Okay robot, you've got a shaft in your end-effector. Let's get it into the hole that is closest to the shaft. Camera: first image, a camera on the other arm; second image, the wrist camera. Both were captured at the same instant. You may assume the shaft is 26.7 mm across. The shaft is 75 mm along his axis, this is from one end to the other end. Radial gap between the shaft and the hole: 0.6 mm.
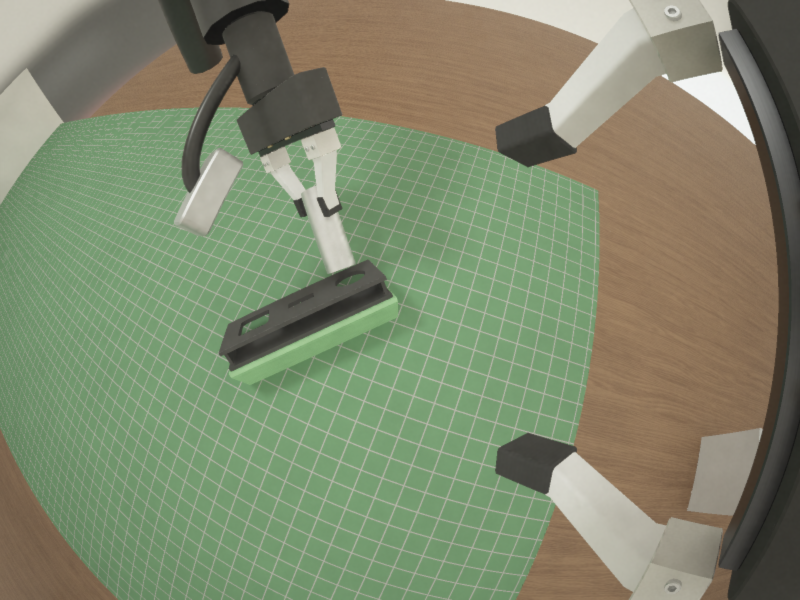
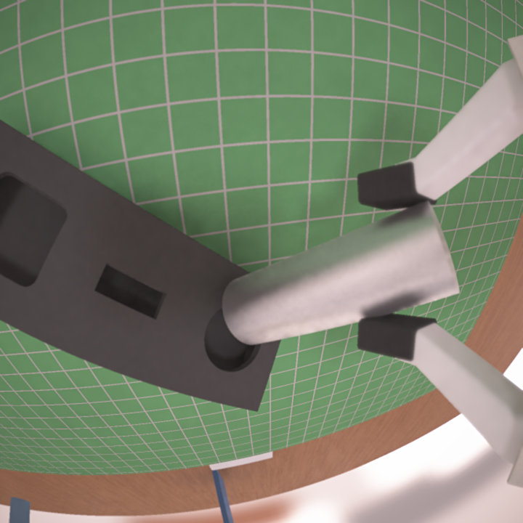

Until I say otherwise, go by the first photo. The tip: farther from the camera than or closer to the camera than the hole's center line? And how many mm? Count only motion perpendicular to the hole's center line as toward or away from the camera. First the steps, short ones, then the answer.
The first photo: tip at (341, 269), hole at (349, 278)
The second photo: tip at (248, 310), hole at (234, 338)
Let g be the gap along the axis, d the offset away from the first photo's camera, and s the offset to the right in the first photo
s ≈ -3.5 mm
In the first photo it looks 10.2 mm out along the axis: 0.94 g + 0.34 d = 10.2
In the second photo it looks -11.7 mm across the axis (down is positive): -0.98 d + 0.21 s = -11.7
Solving: g = 6.8 mm, d = 11.2 mm
=> 11.2 mm farther
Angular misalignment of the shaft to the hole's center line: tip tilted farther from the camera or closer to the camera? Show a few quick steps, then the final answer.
If it were straight, the shaft would be seen about 72° from end-on
It's seen about 90° from end-on
Its tail end leans 90 - 72 = 18° farther from the camera, so its tip points closer to the camera
=> Closer
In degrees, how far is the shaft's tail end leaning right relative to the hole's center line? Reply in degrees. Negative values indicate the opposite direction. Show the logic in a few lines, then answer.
Tip at (341, 269)
50 mm back along its center line: (323, 215)
If it were straight, that would be at (320, 216)
The difference has a component of 3.1 px right
At about 1.17 px/mm, that's 3.1 / 1.17 = 2.6 mm
Its tail end leans asin(2.6 / 50) = 3° that way, so its tip points left
=> 3
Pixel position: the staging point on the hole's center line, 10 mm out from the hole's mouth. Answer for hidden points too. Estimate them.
(345, 267)
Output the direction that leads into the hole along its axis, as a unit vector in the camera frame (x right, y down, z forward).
[0.30, 0.84, 0.45]
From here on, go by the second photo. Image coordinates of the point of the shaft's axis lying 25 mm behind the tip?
(300, 295)
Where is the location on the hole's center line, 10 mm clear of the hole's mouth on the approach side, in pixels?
(249, 341)
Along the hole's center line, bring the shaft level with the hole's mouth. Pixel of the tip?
(238, 310)
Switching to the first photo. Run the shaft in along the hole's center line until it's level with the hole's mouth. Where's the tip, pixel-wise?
(344, 275)
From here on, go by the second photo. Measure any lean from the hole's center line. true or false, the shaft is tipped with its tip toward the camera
true
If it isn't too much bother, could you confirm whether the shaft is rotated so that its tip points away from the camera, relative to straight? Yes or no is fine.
No
